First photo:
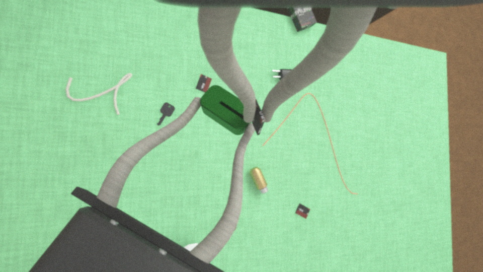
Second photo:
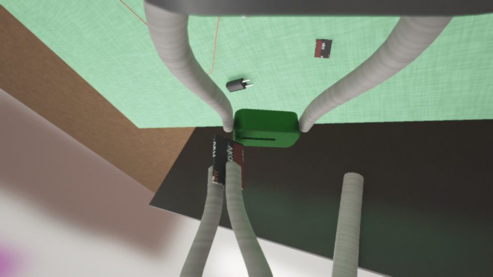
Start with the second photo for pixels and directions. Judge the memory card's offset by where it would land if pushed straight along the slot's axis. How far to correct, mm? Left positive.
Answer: -20 mm
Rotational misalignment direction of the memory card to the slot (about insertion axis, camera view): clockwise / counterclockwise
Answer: clockwise
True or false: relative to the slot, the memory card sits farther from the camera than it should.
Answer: False
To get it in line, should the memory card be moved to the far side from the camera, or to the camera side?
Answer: To the far side from the camera, 3 mm.
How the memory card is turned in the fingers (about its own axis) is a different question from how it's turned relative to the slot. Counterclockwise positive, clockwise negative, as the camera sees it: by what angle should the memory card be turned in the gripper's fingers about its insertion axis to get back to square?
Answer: -20°
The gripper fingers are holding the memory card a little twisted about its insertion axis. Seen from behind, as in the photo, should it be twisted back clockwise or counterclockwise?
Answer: Clockwise
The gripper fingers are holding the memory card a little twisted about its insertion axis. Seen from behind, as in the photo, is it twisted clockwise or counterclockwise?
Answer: Counterclockwise
